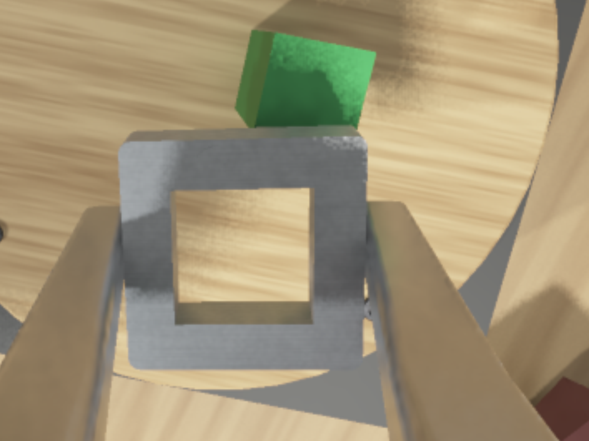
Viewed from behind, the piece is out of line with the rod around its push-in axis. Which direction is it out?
Counterclockwise
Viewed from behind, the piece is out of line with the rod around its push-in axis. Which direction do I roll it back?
Clockwise
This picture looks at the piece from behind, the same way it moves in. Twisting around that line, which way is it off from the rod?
Counterclockwise.
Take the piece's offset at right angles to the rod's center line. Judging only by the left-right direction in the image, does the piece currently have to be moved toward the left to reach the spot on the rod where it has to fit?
No
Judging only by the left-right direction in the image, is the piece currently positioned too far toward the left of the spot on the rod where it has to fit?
Yes
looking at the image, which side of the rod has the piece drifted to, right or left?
left
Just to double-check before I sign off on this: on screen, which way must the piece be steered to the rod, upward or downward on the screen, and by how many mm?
Upward, 19 mm
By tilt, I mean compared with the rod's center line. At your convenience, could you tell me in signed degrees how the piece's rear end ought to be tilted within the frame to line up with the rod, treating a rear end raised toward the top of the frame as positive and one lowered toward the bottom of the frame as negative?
+2°
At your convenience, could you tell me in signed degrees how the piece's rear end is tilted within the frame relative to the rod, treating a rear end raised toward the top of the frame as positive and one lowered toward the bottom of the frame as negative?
-2°
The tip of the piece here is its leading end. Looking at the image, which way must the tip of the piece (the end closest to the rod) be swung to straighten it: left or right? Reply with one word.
left
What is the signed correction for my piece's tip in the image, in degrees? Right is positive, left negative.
-4°
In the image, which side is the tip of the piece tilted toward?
Right
